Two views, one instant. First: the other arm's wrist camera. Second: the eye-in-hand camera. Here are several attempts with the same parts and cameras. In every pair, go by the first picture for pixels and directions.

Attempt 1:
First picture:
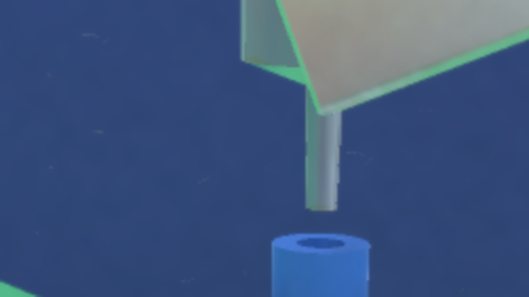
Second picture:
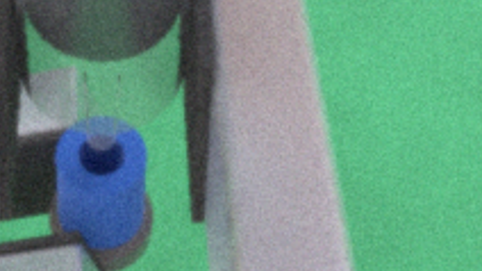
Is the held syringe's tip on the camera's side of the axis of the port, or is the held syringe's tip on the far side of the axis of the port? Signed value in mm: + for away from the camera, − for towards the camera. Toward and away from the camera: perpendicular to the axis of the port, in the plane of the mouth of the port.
0

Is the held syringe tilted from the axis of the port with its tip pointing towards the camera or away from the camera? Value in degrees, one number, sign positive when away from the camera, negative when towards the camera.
0.0

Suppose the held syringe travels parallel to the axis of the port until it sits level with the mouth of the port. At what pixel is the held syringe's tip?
(320, 243)

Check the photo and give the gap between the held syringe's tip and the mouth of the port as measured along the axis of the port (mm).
5 mm

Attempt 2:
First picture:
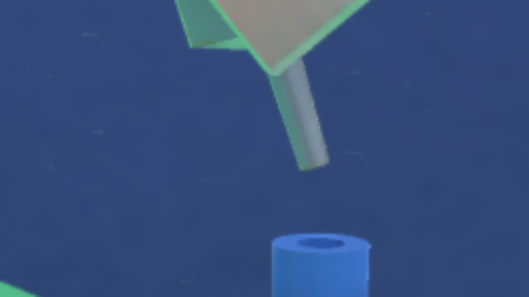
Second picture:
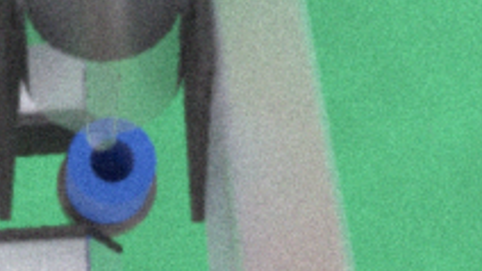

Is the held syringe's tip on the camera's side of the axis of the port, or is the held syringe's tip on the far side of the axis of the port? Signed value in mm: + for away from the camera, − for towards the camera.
-2

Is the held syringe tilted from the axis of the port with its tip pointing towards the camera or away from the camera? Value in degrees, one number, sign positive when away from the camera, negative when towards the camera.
+1.6

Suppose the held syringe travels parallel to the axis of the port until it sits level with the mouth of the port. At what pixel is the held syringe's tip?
(313, 245)

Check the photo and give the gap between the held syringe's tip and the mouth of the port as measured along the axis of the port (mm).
11 mm

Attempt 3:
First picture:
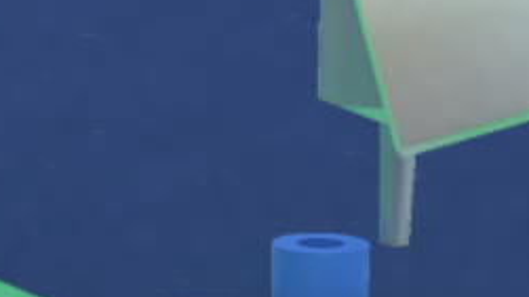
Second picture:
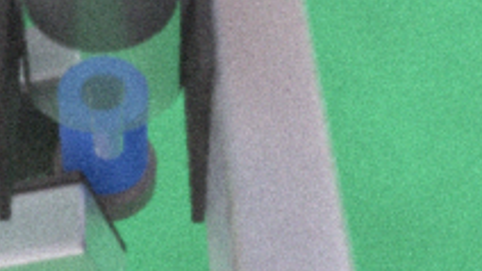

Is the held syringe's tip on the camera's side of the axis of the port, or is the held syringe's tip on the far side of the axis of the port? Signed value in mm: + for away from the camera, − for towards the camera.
+1

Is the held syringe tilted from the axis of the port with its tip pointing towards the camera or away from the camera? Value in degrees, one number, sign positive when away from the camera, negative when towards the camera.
+0.8

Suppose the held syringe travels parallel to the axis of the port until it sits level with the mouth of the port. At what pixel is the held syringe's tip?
(394, 244)

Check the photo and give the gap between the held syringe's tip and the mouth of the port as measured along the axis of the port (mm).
0 mm
